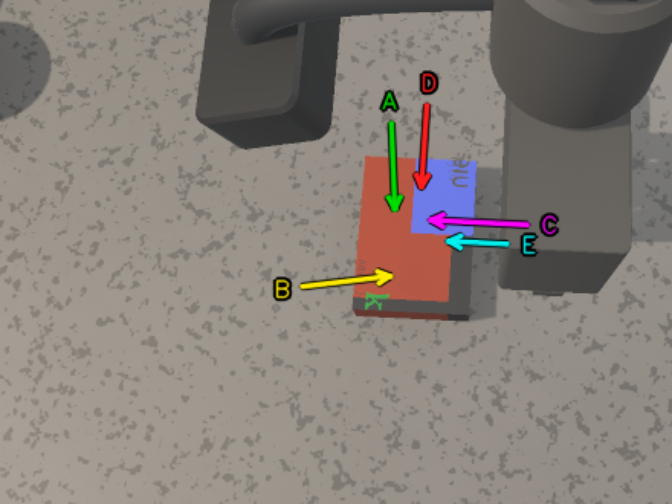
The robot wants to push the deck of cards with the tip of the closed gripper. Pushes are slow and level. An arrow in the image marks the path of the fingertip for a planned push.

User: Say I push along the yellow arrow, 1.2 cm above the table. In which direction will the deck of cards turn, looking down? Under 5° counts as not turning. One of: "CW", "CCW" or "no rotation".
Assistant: CCW

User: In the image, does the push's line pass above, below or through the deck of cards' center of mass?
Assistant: Below it

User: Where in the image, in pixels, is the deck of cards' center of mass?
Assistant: (416, 238)

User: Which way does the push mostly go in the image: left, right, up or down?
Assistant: right

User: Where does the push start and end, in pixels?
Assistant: From (302, 286) to (390, 276)
